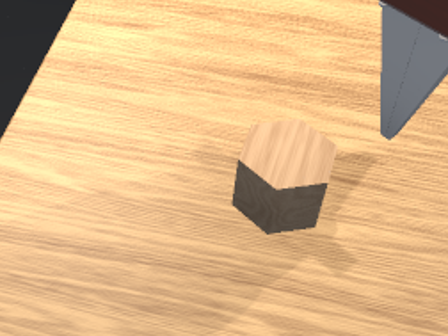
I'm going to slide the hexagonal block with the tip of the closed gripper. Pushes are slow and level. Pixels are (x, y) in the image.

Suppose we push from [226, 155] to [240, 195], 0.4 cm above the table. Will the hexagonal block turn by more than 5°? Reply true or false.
true
